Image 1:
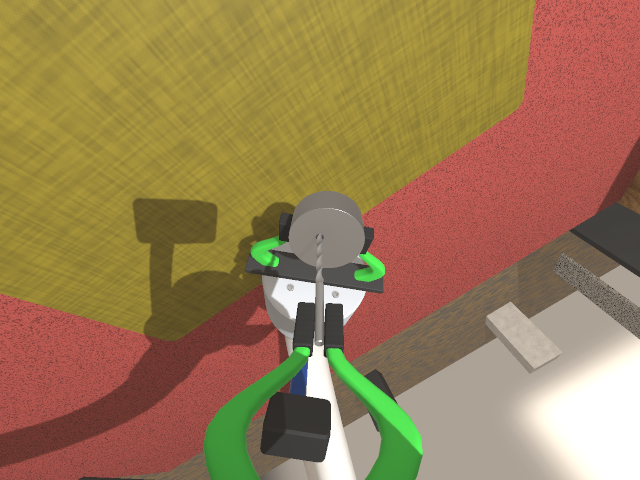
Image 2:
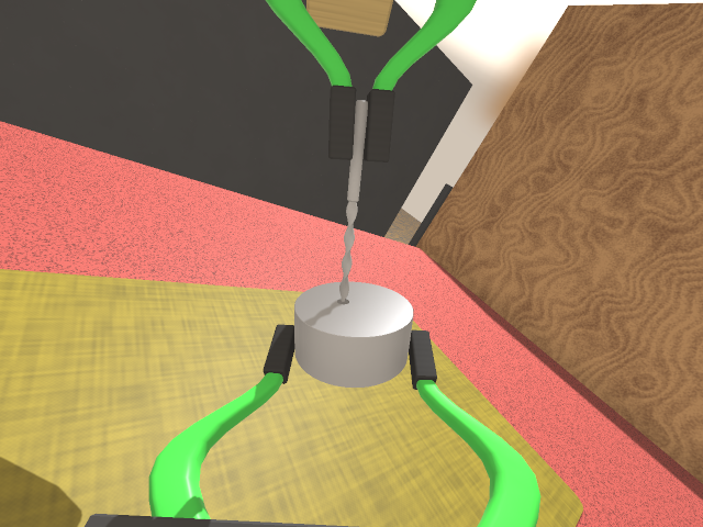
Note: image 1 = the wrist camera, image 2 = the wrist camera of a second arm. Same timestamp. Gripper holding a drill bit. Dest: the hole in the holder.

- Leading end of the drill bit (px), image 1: [319, 235]
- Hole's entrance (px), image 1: [319, 237]
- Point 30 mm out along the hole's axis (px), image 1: [316, 276]
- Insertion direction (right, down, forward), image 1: [0.03, -0.62, 0.78]
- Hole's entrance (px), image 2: [343, 301]
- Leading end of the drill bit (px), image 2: [343, 299]
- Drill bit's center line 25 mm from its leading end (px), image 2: [349, 232]
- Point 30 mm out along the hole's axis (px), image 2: [347, 219]
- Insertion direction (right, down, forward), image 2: [-0.06, 0.94, 0.34]
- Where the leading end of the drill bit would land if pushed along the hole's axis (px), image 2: [343, 300]
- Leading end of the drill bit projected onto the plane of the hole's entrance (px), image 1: [319, 235]
